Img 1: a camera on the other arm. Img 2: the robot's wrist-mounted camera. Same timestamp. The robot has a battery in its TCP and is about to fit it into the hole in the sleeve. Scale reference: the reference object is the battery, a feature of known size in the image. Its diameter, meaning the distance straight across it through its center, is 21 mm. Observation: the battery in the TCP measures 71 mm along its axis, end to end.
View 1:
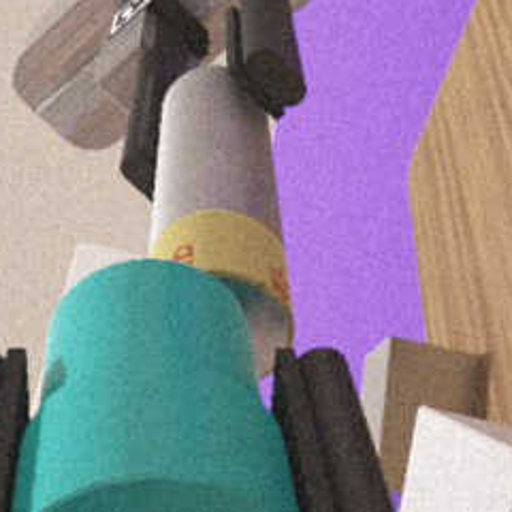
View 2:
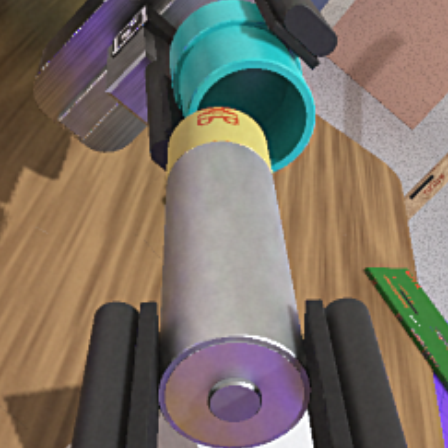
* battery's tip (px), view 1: [218, 333]
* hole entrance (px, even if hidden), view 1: [148, 341]
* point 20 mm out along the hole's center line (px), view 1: [146, 260]
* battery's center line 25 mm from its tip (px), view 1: [216, 233]
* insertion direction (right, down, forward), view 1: [0.00, 0.45, -0.89]
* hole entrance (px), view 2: [251, 120]
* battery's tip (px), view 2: [217, 151]
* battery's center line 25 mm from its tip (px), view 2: [222, 215]
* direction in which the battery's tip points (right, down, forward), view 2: [-0.01, -0.45, 0.89]
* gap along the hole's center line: 1 mm
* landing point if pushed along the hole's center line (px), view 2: [217, 149]
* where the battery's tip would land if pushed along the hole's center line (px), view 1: [218, 337]
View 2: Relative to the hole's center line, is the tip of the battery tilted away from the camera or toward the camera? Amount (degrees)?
0.9° toward
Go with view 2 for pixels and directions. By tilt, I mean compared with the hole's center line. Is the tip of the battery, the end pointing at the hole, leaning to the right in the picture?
Yes
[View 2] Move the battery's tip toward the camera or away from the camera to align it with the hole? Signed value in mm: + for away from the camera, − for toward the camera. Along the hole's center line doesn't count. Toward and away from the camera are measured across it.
-4
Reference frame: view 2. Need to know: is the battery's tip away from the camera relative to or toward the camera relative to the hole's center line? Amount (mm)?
4 mm away
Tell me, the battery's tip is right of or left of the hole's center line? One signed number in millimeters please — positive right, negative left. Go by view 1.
+10
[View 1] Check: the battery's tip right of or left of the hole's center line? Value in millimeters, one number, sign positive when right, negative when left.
+10
